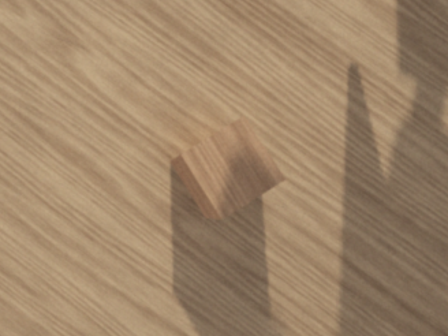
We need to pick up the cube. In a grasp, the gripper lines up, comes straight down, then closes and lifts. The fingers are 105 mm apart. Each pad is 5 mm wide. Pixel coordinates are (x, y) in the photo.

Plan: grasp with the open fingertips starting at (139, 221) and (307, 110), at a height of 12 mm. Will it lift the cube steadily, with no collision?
Yes
